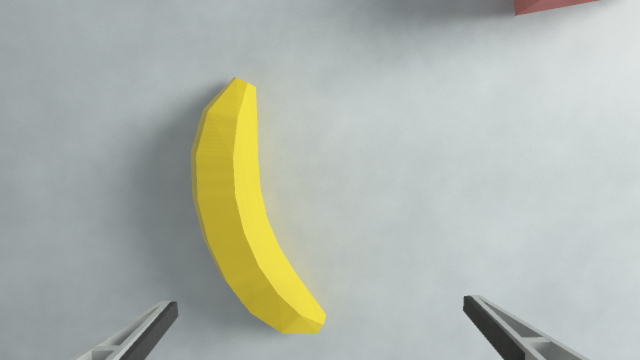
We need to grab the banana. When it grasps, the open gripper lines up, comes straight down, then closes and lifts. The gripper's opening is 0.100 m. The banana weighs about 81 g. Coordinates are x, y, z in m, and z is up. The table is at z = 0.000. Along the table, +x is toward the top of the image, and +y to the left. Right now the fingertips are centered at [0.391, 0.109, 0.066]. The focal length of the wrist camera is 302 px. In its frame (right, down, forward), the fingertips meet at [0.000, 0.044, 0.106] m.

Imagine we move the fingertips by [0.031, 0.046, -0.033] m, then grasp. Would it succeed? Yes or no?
No
